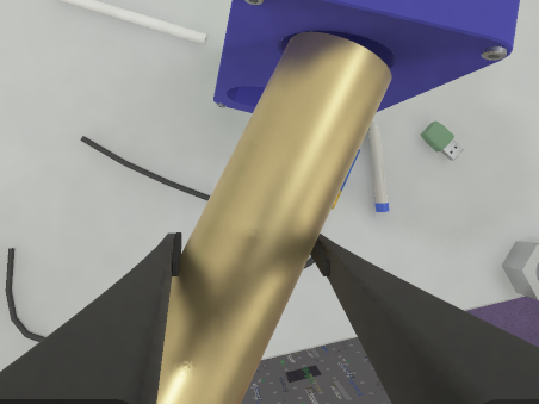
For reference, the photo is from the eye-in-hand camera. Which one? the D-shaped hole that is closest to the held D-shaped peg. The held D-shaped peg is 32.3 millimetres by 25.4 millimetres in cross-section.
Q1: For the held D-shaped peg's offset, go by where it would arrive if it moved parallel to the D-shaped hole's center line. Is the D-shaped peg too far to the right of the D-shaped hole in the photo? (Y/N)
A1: Y

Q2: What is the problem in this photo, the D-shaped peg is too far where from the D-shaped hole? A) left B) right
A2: B

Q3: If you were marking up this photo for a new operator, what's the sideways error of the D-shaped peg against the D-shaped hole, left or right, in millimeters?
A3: Right, 1.5 mm

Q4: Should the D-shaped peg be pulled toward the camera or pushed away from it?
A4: pushed

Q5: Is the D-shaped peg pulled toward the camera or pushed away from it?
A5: pulled

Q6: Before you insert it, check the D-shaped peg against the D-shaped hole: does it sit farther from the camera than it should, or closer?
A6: Closer

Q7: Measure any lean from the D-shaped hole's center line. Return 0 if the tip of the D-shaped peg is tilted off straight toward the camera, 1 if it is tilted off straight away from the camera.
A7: 1

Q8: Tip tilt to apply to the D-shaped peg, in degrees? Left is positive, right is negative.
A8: +13°

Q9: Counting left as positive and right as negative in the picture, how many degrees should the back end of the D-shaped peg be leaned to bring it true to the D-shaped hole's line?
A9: -13°
